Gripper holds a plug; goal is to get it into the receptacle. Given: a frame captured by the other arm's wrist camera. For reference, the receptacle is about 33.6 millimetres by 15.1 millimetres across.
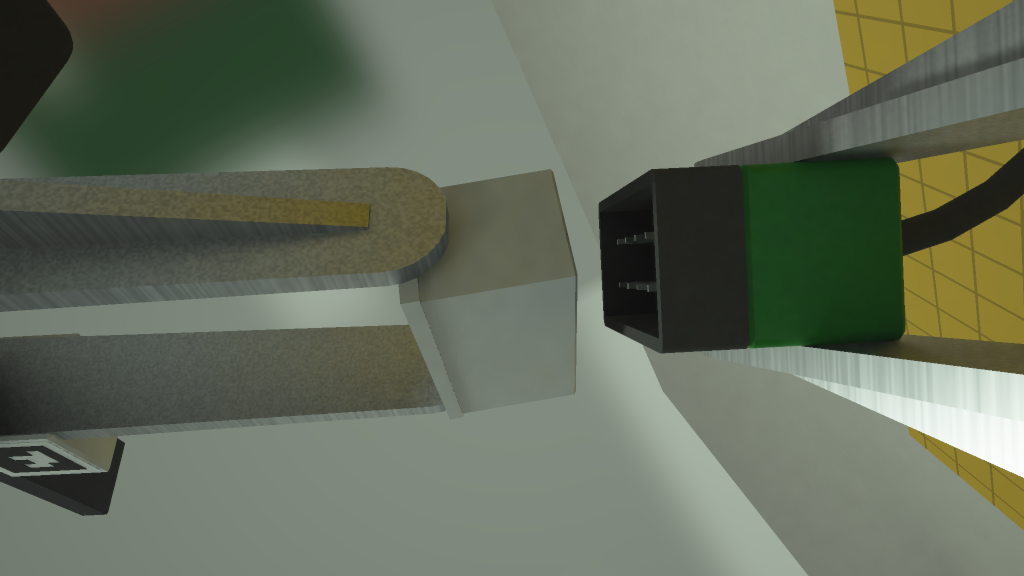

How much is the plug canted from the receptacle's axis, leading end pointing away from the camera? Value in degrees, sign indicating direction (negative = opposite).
-0.5
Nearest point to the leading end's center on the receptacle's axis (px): (568, 266)
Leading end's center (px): (565, 294)
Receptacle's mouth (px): (623, 263)
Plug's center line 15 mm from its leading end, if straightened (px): (449, 300)
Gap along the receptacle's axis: 6.7 mm
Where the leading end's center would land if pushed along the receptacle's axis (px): (617, 291)
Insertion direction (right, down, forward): [1.00, -0.05, 0.02]
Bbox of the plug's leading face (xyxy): [552, 168, 578, 394]
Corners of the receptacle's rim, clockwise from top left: (599, 212), (651, 184), (659, 338), (605, 316)

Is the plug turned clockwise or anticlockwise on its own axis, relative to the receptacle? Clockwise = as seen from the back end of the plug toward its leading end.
Anticlockwise
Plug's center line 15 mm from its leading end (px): (450, 313)

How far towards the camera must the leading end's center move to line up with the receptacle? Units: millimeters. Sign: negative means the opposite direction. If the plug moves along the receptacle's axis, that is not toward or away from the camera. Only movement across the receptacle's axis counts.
5.3

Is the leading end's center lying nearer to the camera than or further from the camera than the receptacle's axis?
Further

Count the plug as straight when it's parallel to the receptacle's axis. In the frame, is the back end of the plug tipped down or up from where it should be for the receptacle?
down

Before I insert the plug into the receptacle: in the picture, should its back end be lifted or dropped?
Lifted
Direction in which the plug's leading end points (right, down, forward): [0.99, -0.17, 0.01]
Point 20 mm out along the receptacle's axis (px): (459, 271)
